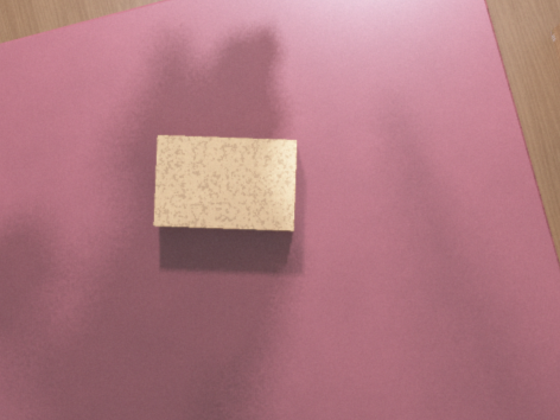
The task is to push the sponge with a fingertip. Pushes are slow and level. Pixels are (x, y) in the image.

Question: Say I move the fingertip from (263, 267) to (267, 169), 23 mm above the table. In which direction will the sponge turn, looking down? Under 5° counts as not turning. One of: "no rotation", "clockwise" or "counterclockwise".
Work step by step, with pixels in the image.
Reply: In the image, it goes mostly up.
The center of mass is at (226, 183).
The push's line passes right of the center of mass.
Pushing up, right of the center of mass, turns it counterclockwise.
Answer: counterclockwise
